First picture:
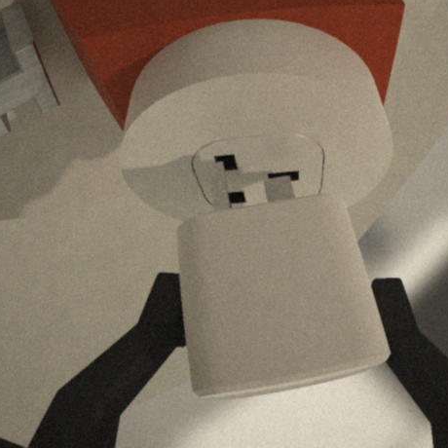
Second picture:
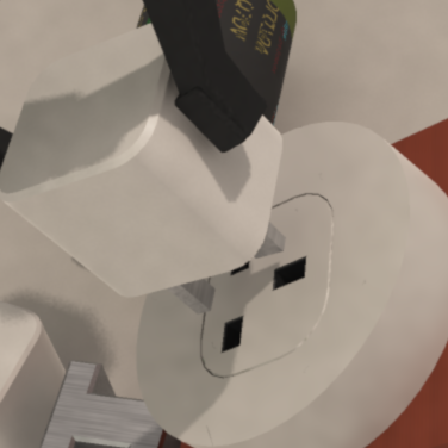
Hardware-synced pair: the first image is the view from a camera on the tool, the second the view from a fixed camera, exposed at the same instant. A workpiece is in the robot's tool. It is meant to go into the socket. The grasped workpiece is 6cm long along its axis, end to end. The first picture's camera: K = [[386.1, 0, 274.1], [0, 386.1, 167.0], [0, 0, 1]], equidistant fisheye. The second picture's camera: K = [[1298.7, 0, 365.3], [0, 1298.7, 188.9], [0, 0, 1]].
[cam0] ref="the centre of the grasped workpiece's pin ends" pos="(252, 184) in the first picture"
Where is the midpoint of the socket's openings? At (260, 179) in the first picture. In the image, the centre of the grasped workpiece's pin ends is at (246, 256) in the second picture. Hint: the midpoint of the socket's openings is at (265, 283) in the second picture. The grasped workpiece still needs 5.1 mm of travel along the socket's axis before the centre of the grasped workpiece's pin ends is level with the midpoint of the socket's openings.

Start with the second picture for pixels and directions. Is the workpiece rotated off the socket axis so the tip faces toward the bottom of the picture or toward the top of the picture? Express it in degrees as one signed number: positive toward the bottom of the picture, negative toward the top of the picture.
6.2
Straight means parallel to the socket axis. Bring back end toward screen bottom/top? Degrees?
Toward screen bottom, 6.2°
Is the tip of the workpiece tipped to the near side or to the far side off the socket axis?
far side
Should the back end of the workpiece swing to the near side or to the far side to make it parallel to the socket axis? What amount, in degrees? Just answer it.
far side, 3.5°
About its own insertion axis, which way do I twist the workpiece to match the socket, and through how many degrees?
Counterclockwise, through 2.9 degrees.
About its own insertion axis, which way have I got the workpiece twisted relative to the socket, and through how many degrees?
Clockwise, through 2.9 degrees.
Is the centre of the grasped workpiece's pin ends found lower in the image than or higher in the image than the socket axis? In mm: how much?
higher, 2.7 mm
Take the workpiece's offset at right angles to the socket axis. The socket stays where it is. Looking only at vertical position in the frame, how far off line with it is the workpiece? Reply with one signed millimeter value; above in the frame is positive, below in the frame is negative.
+2.7 mm
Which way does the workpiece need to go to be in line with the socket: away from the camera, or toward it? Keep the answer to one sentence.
It needs to go toward the camera.
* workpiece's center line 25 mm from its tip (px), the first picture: (266, 259)
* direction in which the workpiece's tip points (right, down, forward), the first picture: [-0.19, -0.80, 0.58]
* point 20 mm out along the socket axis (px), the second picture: (208, 244)
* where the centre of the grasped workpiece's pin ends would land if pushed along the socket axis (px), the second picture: (261, 266)
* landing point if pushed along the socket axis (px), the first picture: (251, 170)
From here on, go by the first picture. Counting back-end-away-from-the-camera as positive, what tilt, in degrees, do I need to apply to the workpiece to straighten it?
2.7 degrees
